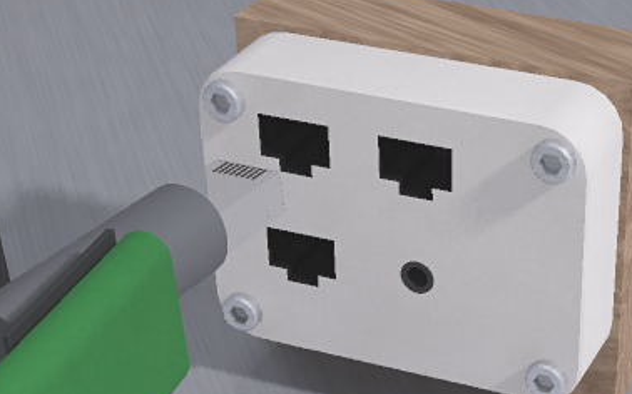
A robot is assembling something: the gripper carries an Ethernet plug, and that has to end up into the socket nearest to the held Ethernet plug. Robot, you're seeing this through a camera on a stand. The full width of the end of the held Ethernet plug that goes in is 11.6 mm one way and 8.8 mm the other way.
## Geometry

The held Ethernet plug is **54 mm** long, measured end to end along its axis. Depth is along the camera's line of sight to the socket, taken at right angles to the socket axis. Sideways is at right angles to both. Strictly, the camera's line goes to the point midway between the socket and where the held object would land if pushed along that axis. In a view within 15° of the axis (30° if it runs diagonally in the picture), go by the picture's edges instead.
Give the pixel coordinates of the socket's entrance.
[294, 141]
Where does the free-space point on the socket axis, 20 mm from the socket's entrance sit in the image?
[232, 195]
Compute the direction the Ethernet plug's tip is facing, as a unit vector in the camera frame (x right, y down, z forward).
[0.48, -0.50, 0.72]
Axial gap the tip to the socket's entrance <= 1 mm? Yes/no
no
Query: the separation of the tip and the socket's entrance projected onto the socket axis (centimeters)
1.9 cm
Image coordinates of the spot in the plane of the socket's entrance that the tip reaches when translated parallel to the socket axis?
[307, 134]
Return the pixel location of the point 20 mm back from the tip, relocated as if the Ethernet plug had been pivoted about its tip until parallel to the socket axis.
[183, 246]
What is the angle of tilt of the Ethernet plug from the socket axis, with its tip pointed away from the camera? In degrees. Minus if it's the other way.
-5.1
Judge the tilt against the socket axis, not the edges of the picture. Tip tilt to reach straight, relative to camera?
5.1° away from the camera.
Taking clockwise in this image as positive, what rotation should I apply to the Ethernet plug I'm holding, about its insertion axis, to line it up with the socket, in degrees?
+4.1°
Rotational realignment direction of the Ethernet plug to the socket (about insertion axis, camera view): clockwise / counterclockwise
clockwise
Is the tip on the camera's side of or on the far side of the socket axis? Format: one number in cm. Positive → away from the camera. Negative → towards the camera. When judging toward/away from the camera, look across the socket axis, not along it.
-0.3
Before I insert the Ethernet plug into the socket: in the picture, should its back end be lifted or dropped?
Dropped
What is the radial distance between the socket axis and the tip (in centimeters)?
0.3 cm
